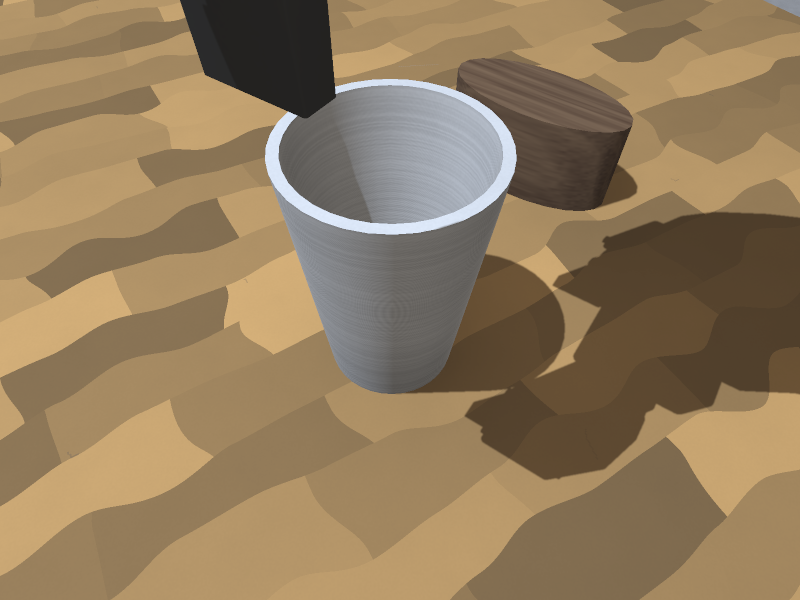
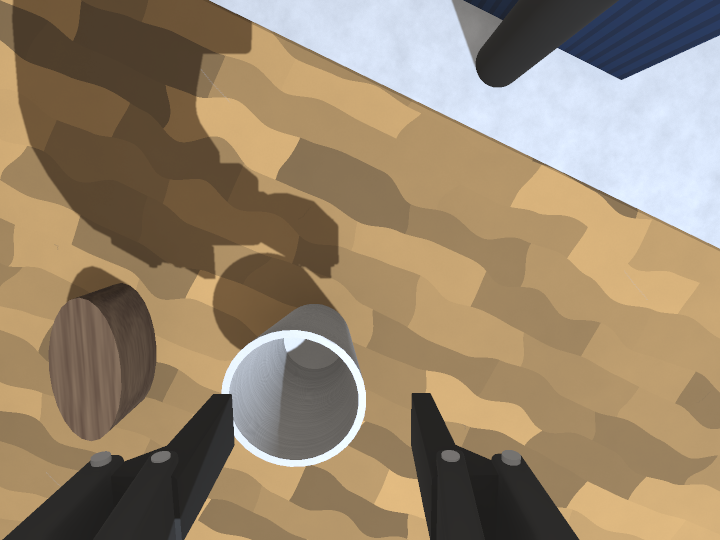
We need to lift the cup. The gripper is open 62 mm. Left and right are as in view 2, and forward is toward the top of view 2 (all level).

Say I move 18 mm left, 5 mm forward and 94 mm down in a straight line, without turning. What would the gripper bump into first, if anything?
The cup
